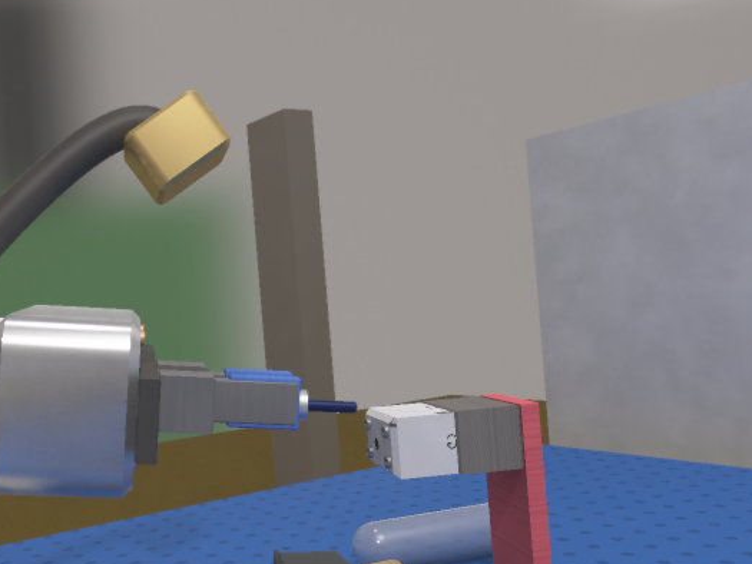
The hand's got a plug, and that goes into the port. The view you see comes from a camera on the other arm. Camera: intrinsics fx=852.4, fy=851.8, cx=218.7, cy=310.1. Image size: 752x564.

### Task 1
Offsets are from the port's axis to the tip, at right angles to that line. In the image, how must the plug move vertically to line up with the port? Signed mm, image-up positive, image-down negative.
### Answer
-13.3 mm
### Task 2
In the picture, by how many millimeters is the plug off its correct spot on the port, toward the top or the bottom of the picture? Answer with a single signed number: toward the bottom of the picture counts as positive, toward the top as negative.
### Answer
-13.3 mm
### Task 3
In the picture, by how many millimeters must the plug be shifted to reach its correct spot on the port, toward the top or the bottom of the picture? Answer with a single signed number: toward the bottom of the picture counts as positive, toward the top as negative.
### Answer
+13.3 mm
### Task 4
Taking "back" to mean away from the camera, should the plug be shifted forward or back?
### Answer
back
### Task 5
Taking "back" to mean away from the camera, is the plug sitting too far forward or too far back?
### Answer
too far forward
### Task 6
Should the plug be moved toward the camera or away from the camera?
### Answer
away from the camera
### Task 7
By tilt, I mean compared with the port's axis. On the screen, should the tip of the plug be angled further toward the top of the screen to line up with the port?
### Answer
Yes
